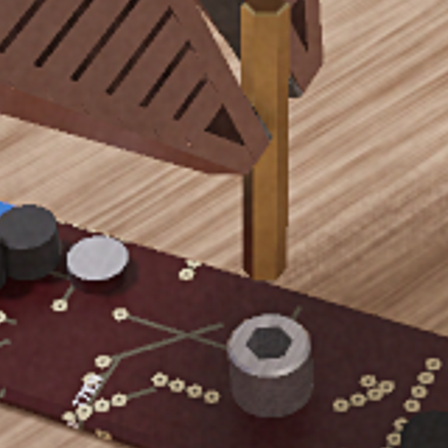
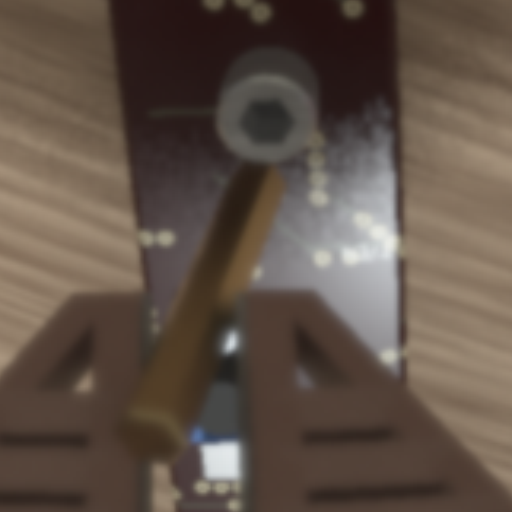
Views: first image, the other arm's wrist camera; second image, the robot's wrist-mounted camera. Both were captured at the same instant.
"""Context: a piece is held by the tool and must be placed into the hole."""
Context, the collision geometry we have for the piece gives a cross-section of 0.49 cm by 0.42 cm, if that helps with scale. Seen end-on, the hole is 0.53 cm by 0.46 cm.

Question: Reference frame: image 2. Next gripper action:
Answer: Tilt the piece's rear end 7° right, pivoting on its leading end. Roll it 5° counterclockwise, as seen from its rear end. Then slide it straight in.
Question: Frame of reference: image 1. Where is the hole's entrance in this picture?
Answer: [269, 342]
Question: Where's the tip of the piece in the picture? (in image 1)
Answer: [264, 270]
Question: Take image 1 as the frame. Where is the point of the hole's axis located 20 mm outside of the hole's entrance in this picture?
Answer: [259, 208]
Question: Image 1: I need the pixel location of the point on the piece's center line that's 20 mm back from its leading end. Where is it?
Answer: [265, 114]
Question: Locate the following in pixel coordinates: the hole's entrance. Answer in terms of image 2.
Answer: [266, 122]
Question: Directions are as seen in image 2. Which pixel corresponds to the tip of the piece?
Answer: [258, 181]
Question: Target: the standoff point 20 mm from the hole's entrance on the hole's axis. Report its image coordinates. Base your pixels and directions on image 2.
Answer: [251, 237]
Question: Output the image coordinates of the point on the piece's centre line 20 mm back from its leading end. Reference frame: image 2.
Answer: [201, 318]
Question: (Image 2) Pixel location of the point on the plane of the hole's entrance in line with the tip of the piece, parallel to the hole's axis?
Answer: [266, 122]
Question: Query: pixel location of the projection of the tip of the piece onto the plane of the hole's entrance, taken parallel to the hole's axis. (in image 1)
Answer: [269, 342]
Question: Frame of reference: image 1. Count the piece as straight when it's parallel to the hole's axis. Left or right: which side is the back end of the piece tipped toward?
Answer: Right
